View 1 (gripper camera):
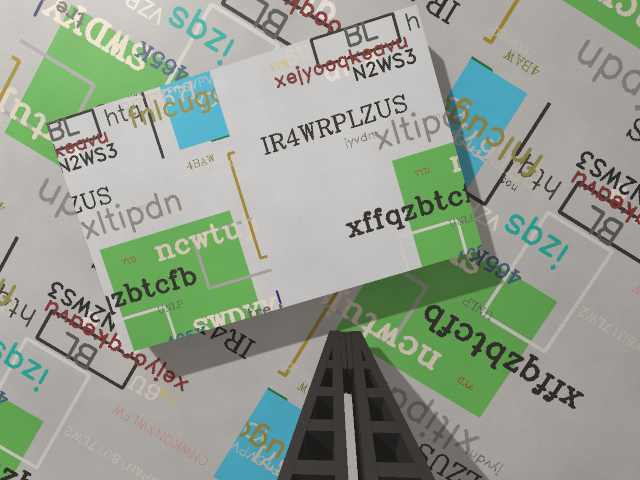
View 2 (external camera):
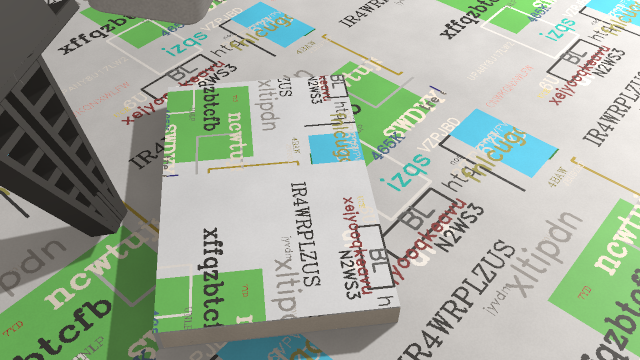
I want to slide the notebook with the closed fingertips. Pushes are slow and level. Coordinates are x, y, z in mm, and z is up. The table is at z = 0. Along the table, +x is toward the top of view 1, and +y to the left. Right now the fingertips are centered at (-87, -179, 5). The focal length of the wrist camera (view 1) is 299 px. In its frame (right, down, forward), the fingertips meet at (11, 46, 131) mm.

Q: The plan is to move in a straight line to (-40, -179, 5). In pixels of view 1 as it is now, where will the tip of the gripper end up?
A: (344, 236)

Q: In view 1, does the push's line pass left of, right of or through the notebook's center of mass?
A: Right of it

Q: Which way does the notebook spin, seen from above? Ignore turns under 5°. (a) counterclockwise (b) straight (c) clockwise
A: a

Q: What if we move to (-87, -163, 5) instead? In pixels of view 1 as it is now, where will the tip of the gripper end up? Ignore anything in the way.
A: (307, 343)

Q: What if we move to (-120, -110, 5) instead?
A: (190, 415)
